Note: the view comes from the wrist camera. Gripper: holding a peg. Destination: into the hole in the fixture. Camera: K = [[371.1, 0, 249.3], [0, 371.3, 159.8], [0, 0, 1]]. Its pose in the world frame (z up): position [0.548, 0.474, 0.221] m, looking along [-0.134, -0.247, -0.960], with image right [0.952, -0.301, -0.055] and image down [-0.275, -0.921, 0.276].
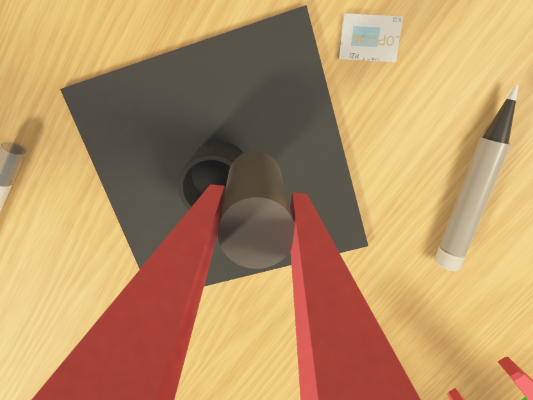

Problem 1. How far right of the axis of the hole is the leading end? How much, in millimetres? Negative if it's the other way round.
+19.7
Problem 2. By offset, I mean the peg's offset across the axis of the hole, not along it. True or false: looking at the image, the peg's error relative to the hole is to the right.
True
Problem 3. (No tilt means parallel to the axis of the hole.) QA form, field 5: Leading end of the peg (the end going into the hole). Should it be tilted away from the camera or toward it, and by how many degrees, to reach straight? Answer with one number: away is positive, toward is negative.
-1.7°
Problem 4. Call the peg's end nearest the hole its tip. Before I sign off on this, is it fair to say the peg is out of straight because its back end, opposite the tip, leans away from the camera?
No
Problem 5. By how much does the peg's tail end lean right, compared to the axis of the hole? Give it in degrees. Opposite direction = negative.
+2.7
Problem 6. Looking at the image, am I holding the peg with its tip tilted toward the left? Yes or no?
Yes
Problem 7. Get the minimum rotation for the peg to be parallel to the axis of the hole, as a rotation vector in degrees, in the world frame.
[0, -3, 0]
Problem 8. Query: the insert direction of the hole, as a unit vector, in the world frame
[0.00, 0.00, -1.00]
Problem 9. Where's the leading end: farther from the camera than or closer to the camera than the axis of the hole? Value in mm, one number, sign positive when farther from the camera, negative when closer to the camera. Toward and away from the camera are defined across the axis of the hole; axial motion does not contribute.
-14.8
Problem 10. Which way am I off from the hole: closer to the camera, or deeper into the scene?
Closer to the camera.
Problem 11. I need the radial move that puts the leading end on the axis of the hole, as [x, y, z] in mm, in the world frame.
[-24.6, -1.3, 0.0]
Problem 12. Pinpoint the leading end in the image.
(254, 176)
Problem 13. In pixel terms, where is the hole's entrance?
(212, 188)
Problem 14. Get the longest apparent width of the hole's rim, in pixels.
59 px
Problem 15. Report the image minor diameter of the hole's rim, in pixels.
55 px
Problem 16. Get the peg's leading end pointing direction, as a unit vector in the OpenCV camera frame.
[0.00, -0.26, 0.97]
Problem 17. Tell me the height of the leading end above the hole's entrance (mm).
4.4 mm
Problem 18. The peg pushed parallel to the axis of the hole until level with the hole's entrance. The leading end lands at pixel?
(255, 173)
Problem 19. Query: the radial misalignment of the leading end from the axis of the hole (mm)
24.6 mm
